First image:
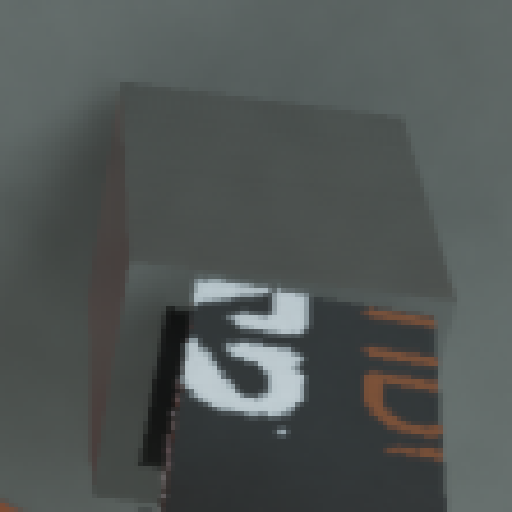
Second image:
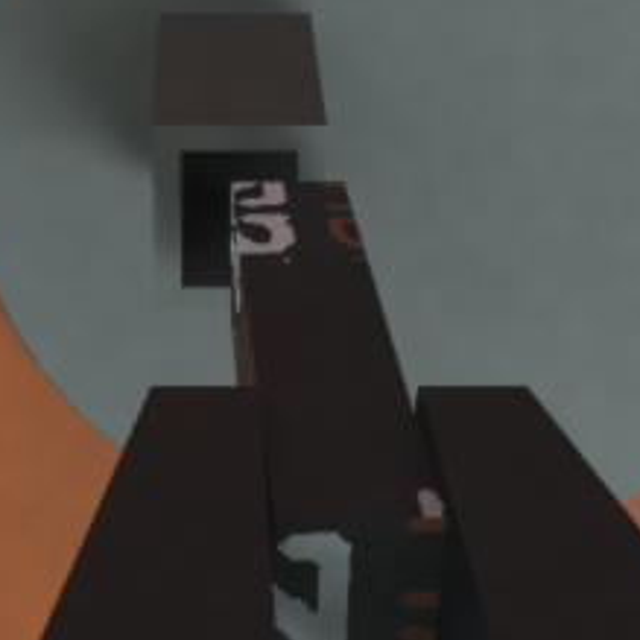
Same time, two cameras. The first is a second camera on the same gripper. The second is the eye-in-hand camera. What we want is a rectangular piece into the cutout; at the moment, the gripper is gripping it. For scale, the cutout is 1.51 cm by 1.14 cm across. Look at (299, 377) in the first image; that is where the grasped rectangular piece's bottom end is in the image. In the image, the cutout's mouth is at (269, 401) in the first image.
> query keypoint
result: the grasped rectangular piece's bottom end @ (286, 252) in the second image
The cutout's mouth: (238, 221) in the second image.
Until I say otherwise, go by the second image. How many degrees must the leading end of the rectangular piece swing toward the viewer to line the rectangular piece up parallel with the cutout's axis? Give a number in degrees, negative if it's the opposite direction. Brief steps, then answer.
If it were straight, the rectangular piece would be seen about 28° from end-on
It's seen about 23° from end-on
Its back end leans 28 - 23 = 5° toward the viewer, so its leading end points away from the viewer
So: 5
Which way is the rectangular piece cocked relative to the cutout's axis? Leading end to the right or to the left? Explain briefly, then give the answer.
Leading end at (286, 252)
50 mm back along its center line: (339, 529)
If it were straight, that would be at (314, 588)
The difference has a component of 26.8 px to the right
At about 14.29 px/mm, that's 26.8 / 14.29 = 1.9 mm
Its back end leans asin(1.9 / 50) = 2° that way, so its leading end points to the left
So: Left
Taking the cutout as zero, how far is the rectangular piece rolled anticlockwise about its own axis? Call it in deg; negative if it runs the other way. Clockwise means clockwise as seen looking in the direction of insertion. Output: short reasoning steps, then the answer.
Across its leading end, its midline runs from (231, 252) to (341, 251)
Matched to the cutout, that would run from (231, 252) to (341, 251)
So it's rolled about 0°
So: 0
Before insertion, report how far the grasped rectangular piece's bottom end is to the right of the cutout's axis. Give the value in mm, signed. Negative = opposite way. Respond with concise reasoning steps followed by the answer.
Leading end at (286, 252), cutout at (238, 221)
Gap along the axis ≈ 5.3 mm
Pushed straight in, it lands at (283, 226)
Its miss has a component of 45.4 px to the right
Scale that way ≈ 10.08 px/mm
Offset = 45.4 / 10.08 = 4.5 mm
So: 4.5
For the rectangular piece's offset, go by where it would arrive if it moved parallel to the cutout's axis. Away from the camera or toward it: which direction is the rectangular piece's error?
Away from the camera.
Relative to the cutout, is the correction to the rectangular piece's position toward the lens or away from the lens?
Toward the lens
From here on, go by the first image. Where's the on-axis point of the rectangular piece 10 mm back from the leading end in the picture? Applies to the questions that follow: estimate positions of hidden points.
(295, 450)
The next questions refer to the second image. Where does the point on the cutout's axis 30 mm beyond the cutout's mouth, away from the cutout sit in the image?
(243, 386)
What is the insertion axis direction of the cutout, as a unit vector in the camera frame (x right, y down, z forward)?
[0.00, -0.57, 0.82]
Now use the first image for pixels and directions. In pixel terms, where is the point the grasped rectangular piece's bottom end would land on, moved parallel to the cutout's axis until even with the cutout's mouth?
(292, 338)
